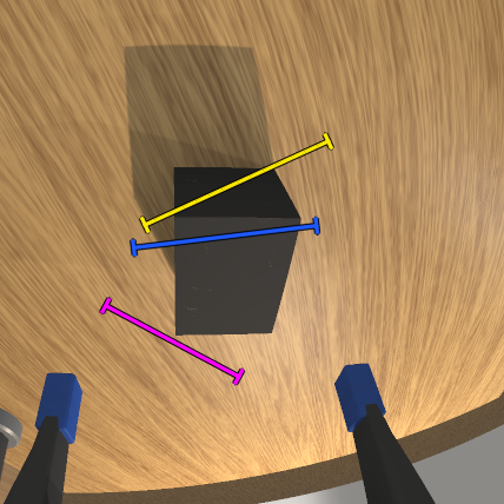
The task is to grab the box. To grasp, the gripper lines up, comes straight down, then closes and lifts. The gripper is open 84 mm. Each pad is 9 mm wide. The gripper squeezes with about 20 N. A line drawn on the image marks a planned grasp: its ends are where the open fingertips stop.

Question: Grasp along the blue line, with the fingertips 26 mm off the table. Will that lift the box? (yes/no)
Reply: yes
